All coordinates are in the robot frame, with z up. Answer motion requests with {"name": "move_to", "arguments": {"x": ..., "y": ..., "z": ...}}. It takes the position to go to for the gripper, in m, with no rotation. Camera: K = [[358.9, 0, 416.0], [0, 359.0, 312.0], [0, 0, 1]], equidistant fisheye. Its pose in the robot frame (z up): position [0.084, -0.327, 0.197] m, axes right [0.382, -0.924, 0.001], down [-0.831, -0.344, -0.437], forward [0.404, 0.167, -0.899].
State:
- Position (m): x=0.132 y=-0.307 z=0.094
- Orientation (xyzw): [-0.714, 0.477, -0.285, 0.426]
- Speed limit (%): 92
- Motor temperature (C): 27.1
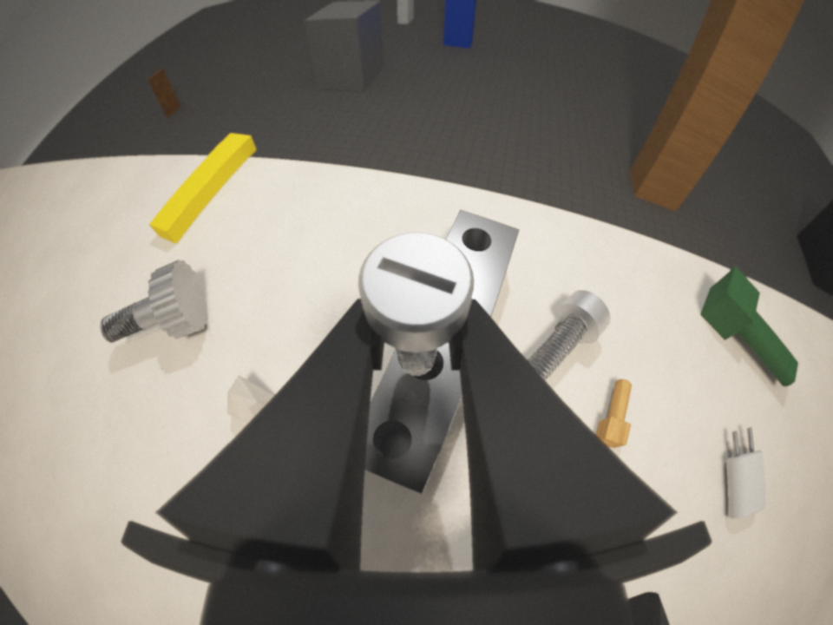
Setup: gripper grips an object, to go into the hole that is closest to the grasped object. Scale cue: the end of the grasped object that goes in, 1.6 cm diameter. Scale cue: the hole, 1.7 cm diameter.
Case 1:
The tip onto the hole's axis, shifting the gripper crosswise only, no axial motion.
{"name": "move_to", "arguments": {"x": 0.136, "y": -0.310, "z": 0.094}}

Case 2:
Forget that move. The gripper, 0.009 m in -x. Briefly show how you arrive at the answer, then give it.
Now at x=0.132 y=-0.307 z=0.094
Move by x=-0.009 y=0.000 z=0.000
x: 0.132 - 0.009 = 0.123
y: -0.307 + 0.000 = -0.307
z: 0.094 + 0.000 = 0.094
So: {"name": "move_to", "arguments": {"x": 0.123, "y": -0.307, "z": 0.094}}

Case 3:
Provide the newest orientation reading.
[-0.714, 0.477, -0.285, 0.426]
